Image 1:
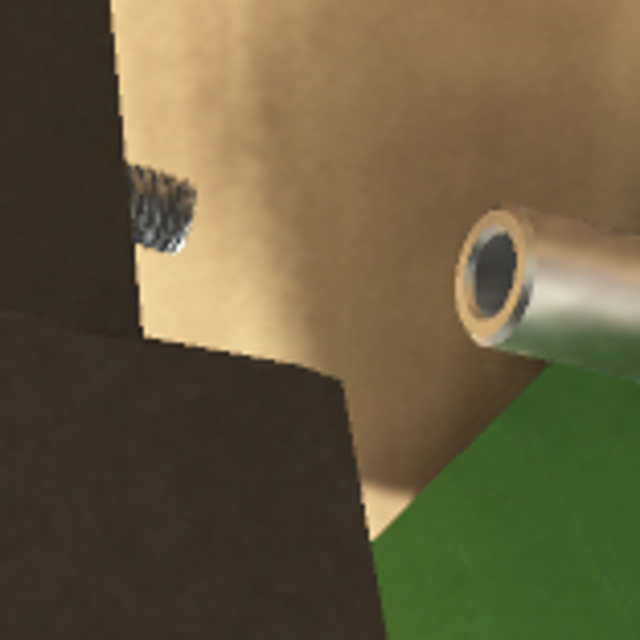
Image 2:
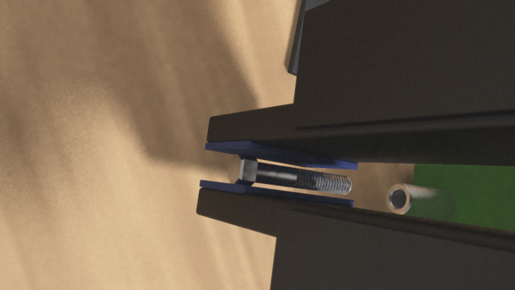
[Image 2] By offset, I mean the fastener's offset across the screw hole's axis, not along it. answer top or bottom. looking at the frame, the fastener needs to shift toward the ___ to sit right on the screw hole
bottom

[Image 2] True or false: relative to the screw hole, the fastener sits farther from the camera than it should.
False

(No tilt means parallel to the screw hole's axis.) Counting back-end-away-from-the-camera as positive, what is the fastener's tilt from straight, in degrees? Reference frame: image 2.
5 degrees
